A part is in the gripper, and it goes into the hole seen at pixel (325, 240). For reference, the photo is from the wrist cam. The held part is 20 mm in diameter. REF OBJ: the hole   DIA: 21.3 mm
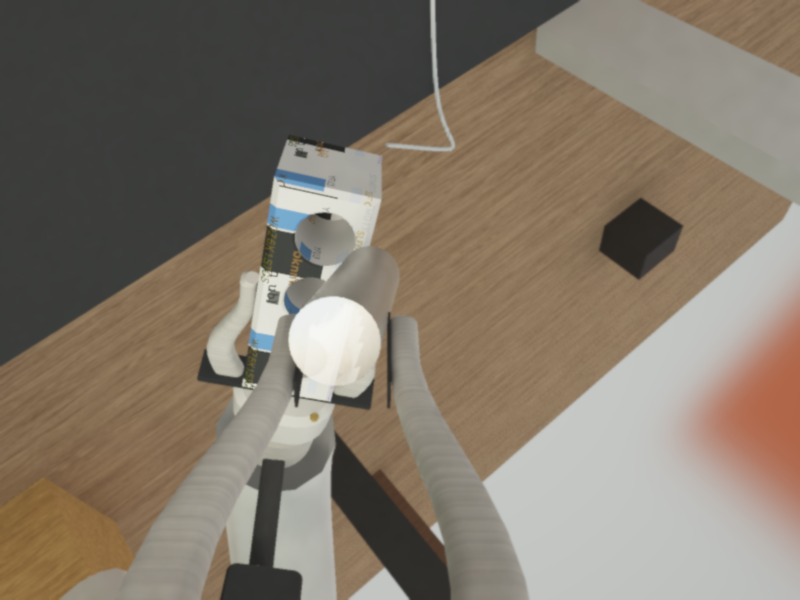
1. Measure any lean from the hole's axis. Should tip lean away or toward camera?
toward
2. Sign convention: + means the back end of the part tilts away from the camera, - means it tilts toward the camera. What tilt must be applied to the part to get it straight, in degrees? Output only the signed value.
+20.6
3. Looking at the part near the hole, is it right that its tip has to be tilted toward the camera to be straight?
Yes
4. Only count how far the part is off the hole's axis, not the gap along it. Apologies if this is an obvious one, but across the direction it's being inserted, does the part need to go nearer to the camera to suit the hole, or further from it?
nearer
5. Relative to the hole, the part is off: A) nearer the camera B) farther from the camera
B
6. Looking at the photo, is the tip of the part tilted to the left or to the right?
To the right.
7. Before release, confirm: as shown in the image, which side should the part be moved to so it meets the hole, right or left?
Left
